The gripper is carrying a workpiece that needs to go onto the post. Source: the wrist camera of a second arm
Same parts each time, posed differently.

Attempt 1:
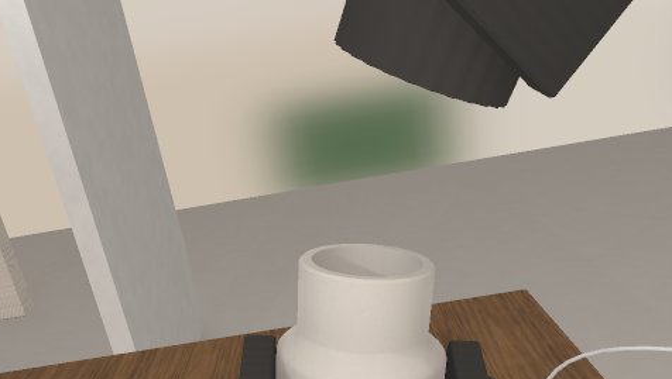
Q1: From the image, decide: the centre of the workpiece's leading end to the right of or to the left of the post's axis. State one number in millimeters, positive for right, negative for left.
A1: +6.5
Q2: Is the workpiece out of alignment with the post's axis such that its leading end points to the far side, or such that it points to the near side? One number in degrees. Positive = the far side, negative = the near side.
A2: +9
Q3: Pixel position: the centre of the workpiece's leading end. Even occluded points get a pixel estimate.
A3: (420, 71)
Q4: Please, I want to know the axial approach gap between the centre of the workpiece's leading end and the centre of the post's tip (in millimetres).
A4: 30.6 mm

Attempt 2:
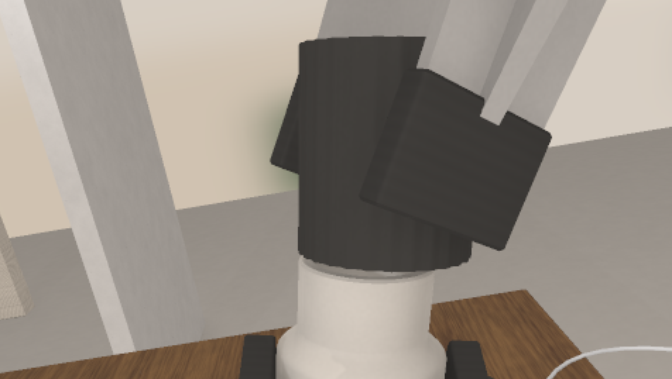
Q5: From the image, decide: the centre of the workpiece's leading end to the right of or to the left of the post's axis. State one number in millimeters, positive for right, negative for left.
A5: +2.7
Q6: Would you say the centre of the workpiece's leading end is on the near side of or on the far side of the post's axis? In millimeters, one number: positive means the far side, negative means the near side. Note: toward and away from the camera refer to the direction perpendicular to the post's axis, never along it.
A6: -4.1
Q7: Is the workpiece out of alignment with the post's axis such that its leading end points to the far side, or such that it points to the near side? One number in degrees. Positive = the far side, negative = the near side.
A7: -3
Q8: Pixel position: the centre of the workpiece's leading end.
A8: (383, 251)
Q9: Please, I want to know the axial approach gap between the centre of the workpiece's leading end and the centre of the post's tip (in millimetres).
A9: 2.7 mm

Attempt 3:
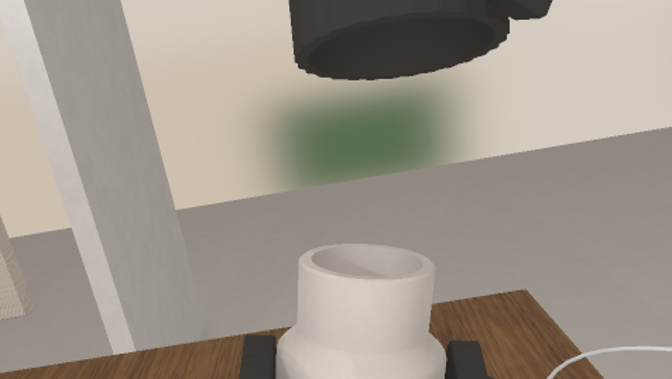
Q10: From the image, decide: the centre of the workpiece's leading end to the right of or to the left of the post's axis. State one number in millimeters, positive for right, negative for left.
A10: +2.8
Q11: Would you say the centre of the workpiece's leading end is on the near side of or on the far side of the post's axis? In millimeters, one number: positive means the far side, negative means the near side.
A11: -14.1
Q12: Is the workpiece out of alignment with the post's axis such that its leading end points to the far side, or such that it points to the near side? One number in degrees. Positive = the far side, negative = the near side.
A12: -14
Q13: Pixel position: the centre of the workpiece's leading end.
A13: (400, 51)
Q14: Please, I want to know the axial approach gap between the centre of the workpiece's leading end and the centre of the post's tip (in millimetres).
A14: 33.0 mm

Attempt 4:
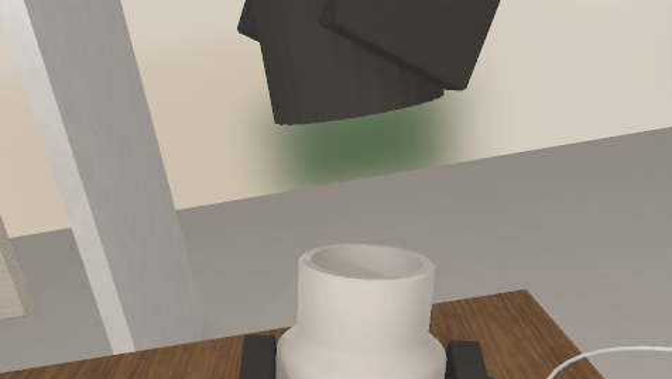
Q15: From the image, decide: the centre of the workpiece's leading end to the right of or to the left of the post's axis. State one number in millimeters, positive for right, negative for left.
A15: -3.0
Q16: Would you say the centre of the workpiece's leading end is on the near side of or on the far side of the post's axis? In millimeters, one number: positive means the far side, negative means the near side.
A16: +5.3
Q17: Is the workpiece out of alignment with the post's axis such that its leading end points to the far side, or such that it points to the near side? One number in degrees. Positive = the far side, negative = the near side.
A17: +3
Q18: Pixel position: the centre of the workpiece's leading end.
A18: (358, 108)
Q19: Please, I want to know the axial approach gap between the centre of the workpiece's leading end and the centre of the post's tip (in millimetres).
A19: 24.6 mm

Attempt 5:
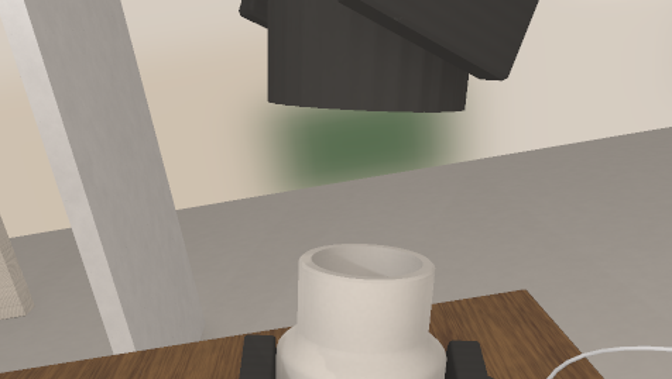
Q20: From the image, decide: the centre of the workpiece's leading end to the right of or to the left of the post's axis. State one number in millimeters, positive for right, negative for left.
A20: -1.7
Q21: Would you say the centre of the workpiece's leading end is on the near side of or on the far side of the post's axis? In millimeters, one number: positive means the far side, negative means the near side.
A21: -9.5
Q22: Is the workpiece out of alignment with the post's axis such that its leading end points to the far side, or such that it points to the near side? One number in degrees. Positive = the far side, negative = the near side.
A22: 0
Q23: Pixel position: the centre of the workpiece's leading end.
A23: (365, 105)
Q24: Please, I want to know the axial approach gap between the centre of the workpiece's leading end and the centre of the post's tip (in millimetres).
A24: 25.7 mm

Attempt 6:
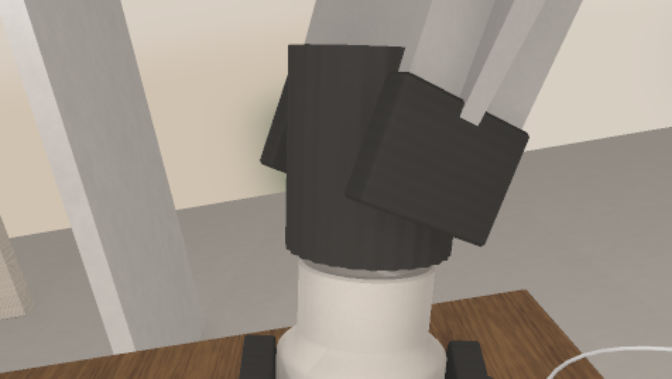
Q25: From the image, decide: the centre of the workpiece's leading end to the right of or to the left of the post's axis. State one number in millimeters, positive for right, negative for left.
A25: 0.0
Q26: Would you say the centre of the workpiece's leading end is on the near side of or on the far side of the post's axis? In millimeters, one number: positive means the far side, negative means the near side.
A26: 0.0
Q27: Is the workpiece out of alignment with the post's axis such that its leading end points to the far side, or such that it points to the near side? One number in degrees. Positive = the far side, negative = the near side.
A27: 0
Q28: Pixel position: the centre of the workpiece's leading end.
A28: (367, 247)
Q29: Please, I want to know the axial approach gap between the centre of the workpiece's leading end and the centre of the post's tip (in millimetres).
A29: 2.3 mm

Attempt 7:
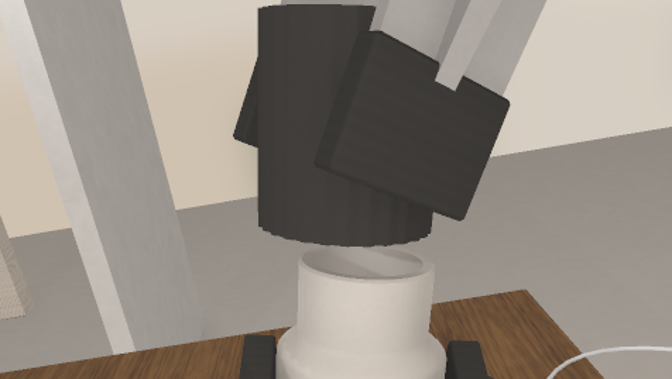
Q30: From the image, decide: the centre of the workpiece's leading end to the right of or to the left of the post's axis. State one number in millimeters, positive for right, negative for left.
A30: -4.1
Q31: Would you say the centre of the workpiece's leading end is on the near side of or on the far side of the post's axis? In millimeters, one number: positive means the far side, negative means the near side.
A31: -3.6
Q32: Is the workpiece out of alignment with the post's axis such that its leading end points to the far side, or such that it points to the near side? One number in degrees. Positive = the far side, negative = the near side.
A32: 0
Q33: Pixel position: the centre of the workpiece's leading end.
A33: (344, 225)
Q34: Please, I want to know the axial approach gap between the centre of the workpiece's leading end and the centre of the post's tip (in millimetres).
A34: 6.8 mm
